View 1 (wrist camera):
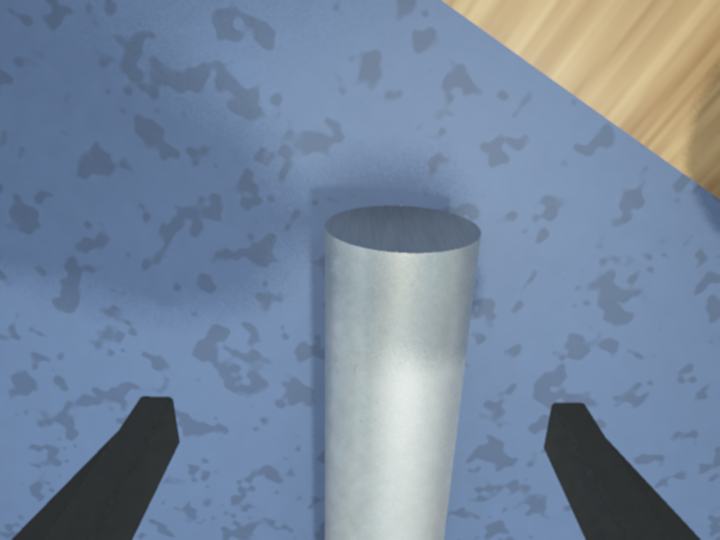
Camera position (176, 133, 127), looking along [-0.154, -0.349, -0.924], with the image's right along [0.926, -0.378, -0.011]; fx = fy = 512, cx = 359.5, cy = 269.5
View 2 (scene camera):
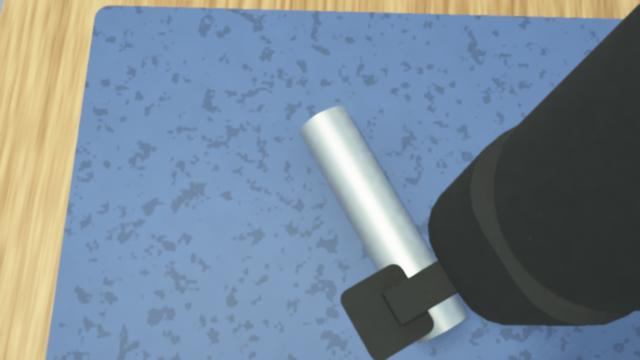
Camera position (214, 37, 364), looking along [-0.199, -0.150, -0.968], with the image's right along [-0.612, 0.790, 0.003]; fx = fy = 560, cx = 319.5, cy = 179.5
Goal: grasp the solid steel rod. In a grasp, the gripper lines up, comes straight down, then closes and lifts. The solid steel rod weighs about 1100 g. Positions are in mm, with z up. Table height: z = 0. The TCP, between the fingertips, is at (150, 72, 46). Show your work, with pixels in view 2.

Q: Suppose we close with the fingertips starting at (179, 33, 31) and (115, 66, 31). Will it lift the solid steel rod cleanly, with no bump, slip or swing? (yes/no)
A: Open fingertips: (347, 271) and (455, 220)
Their height above the table: 31 mm
Way in: clear.
The fingers overlap it by 3 mm from their tips.
They meet a corner or a slope.
That's too steep for friction to hold.
Answer: no
